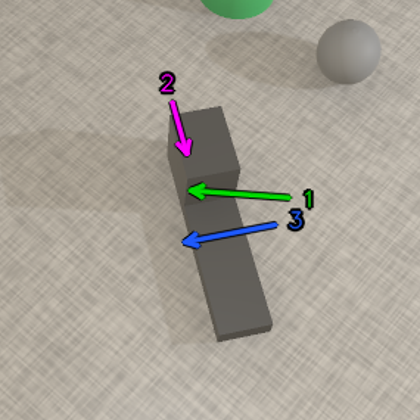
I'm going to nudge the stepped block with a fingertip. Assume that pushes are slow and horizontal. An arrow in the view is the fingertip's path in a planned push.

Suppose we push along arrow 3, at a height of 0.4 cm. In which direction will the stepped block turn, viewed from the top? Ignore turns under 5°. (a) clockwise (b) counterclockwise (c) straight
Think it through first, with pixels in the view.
The push goes from (275, 224) to (185, 242).
In the view, it goes mostly left.
The center of mass is at (210, 197). Projected to the push's height, it's at (208, 207).
The push's line passes below the center of mass.
Pushing left, below the center of mass, turns it clockwise.
Answer: a
